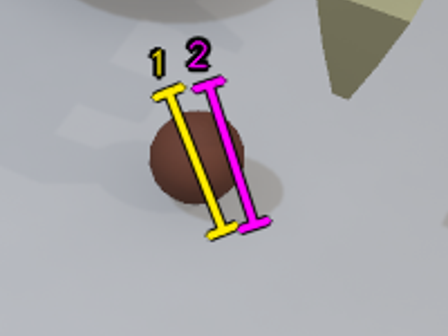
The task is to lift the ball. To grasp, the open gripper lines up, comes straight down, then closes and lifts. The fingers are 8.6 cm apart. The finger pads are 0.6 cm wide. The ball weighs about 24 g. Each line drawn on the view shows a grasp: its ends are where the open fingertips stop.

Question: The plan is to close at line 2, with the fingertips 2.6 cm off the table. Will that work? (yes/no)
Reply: no
